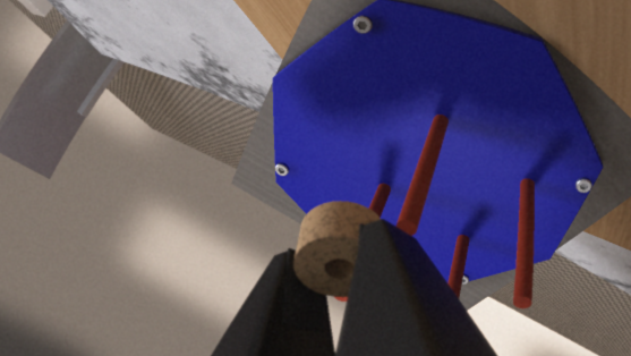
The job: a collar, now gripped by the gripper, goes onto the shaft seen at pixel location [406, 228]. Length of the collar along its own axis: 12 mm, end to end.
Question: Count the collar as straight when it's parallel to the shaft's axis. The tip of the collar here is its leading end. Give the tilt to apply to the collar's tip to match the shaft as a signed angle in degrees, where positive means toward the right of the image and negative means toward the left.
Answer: +13°
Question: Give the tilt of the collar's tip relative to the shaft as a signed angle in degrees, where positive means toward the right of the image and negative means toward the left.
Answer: -13°
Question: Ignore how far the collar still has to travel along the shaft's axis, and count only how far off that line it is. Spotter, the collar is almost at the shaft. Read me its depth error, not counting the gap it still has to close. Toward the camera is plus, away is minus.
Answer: +4.1 mm
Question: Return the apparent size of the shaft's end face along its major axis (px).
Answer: 22 px
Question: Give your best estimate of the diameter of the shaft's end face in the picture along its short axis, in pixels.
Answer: 15 px
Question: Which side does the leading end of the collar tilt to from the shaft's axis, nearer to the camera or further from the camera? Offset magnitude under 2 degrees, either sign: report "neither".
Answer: further
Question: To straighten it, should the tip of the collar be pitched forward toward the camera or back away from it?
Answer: The tip should be pitched forward toward the camera.
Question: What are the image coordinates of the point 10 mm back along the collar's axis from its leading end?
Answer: (340, 262)
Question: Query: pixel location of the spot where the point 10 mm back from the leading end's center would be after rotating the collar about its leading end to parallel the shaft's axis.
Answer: (330, 261)
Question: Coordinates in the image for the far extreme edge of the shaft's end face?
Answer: (403, 235)
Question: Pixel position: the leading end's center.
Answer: (343, 233)
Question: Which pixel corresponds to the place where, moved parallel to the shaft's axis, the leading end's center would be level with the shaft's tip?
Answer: (359, 198)
